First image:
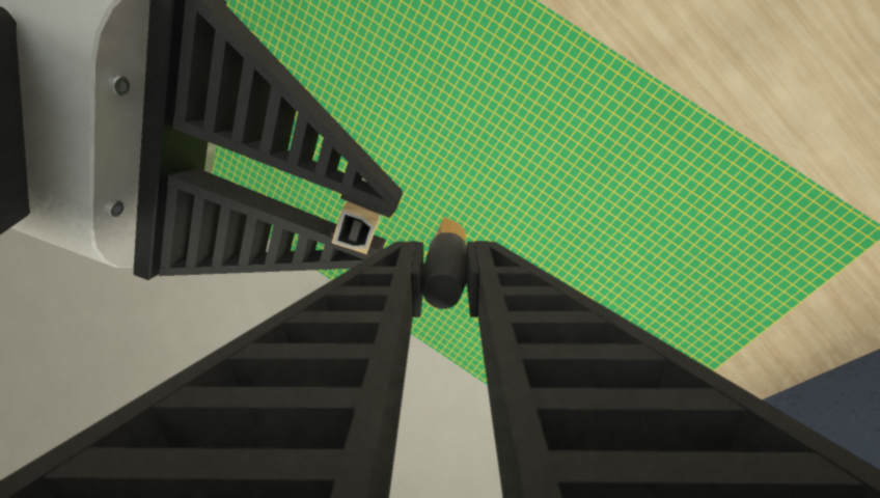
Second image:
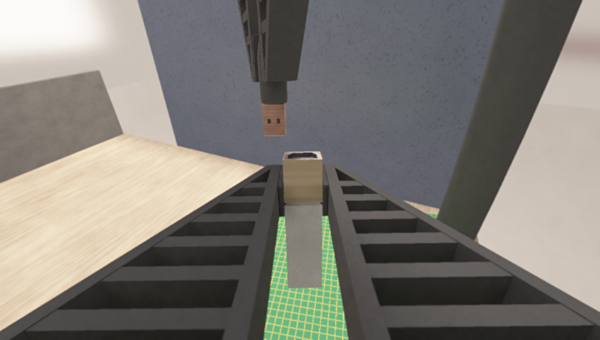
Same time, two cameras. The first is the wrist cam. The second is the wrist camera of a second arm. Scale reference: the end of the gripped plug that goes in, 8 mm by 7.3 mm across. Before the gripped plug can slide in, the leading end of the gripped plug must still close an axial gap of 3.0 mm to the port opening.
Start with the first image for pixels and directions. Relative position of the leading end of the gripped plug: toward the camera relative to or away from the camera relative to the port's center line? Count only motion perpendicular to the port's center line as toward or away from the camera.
Toward
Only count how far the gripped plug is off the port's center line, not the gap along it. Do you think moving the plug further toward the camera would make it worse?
Yes
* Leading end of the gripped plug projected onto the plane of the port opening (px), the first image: (449, 229)
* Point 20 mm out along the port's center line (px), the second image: (301, 85)
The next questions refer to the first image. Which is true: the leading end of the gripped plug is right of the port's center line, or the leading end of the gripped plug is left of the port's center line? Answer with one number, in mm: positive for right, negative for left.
26.8
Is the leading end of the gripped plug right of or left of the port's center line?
Right
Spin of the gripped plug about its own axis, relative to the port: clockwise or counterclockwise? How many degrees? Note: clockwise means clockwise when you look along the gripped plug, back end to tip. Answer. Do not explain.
2.6° clockwise
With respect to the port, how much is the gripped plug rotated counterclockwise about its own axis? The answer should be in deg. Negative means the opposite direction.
-2.6
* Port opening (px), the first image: (354, 231)
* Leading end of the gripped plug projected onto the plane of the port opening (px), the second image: (276, 141)
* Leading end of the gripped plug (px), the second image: (275, 133)
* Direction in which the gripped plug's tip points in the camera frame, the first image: [0.07, -0.38, 0.92]
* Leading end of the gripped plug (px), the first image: (450, 233)
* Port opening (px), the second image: (302, 155)
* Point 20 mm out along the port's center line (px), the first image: (339, 262)
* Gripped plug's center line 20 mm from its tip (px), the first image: (446, 263)
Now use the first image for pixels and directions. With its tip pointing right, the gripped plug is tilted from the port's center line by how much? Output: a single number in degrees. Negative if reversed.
5.5
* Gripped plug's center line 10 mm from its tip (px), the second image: (274, 107)
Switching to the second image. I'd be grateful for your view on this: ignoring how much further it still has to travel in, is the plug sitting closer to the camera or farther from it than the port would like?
farther
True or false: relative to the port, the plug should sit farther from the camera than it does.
False
